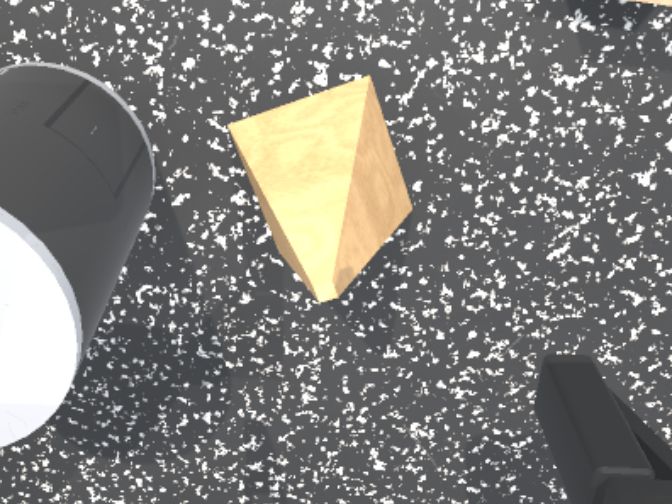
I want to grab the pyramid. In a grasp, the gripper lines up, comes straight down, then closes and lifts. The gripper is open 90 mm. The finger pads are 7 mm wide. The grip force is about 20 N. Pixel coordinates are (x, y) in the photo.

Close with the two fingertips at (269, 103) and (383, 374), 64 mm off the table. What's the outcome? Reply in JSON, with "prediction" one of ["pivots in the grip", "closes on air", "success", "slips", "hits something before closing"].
{"prediction": "success"}
